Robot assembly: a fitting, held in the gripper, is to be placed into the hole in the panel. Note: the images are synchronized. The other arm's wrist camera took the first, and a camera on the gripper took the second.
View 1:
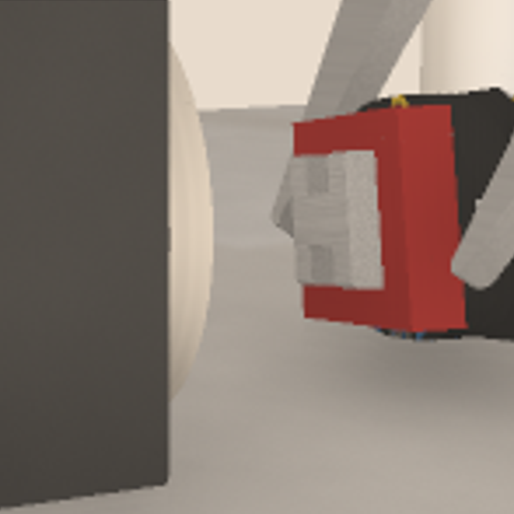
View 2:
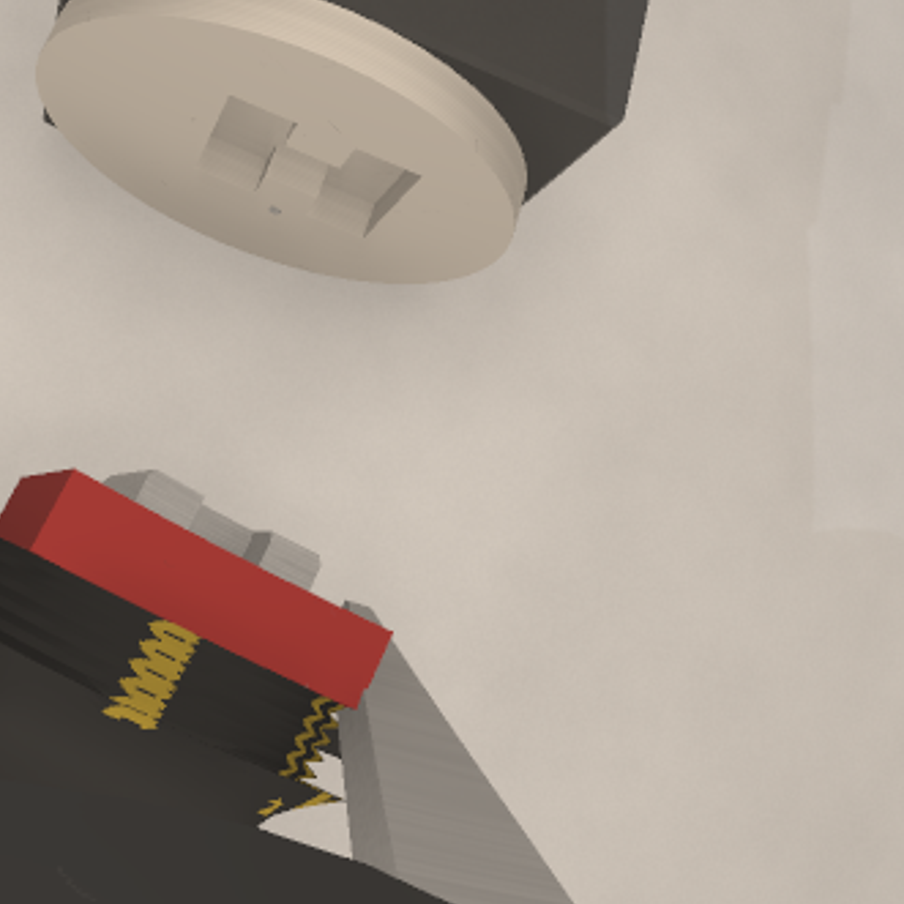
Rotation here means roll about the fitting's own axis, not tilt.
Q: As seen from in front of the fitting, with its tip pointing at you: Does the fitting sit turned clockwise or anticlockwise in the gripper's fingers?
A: anticlockwise

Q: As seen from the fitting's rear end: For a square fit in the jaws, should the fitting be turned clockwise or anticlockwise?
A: anticlockwise

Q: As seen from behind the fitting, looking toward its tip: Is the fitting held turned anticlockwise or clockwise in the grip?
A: clockwise
